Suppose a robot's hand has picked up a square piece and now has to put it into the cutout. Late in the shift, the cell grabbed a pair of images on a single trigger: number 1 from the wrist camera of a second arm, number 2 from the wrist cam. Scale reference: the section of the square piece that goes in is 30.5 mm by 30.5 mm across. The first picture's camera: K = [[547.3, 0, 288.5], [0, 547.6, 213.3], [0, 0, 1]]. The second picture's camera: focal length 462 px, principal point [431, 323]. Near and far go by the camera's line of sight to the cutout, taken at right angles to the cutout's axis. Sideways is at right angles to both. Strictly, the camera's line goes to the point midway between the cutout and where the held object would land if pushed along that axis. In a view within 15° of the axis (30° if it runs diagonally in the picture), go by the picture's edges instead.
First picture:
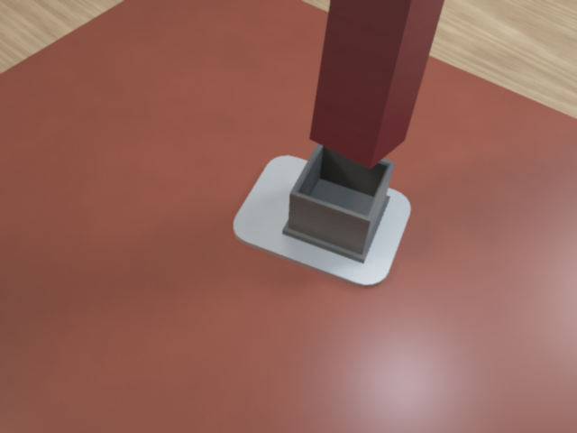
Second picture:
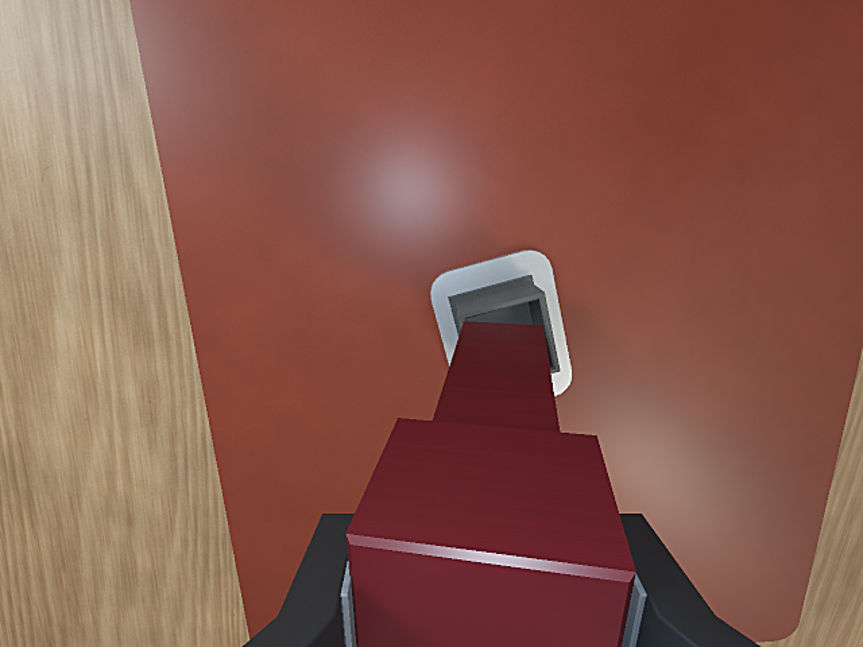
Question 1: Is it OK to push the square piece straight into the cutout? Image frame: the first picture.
No. Swing the square piece's tail end 13 degrees toward the viewer, pivoting on its tip. Roll it 15 degrees anticlockwise, as seen from its tail end. Move the square piece 3.2 mm to the left and 7.1 mm toward the viewer. Then push it straight in.
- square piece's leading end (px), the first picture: [357, 139]
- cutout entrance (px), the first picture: [343, 177]
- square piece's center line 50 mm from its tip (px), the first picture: [382, 27]
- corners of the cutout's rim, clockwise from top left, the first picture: [323, 143], [388, 164], [366, 214], [297, 190]
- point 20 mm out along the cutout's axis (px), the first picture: [349, 146]
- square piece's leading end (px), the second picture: [501, 359]
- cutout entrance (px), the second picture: [511, 344]
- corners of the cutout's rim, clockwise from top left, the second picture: [466, 319], [539, 299], [553, 367], [483, 386]
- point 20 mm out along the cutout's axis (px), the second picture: [521, 359]
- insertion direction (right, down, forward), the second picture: [-0.05, -0.27, 0.96]
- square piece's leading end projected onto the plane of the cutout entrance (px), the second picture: [493, 345]
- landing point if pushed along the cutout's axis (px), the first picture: [352, 167]

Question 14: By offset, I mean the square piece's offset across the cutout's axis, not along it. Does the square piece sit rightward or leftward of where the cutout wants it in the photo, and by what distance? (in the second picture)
Leftward, 6.7 mm

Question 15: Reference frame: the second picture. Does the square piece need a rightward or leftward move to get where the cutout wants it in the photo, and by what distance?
Rightward, 6.7 mm
